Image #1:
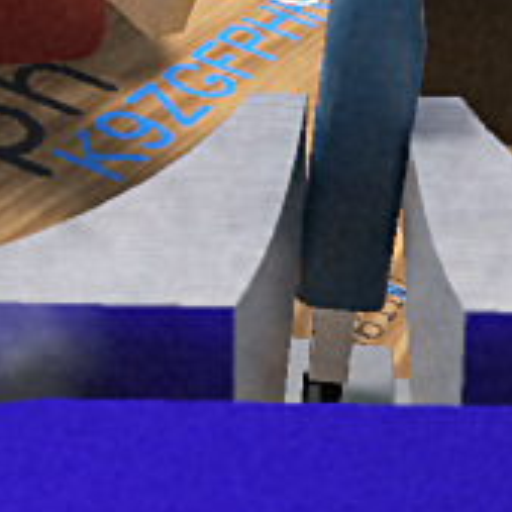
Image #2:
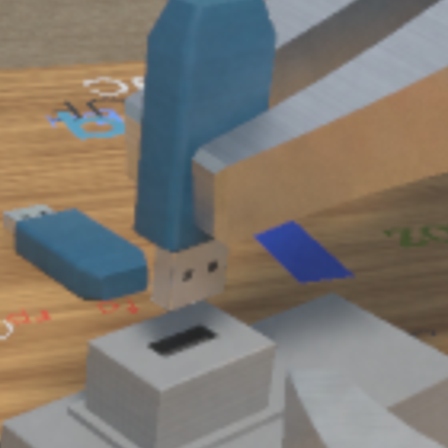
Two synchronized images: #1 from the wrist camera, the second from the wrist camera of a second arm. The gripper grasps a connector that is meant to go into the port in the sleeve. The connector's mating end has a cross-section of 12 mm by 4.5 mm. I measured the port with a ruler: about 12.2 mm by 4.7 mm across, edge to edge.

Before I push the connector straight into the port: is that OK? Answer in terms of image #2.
Yes. It's lined up and straight, so slide it straight in.
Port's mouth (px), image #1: (321, 406)
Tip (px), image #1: (328, 349)
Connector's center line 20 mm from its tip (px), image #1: (349, 202)
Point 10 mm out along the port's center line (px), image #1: (331, 337)
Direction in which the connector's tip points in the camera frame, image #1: [-0.14, 0.90, 0.41]
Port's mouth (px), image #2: (183, 340)
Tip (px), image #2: (187, 296)
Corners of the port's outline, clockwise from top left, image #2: (145, 345), (201, 324), (220, 336), (164, 358)
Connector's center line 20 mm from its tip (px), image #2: (198, 182)
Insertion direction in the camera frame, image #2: [-0.09, 0.88, 0.47]
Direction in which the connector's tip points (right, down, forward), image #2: [-0.09, 0.88, 0.47]
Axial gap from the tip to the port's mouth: 8.2 mm
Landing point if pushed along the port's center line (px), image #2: (183, 341)
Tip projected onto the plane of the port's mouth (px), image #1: (320, 405)
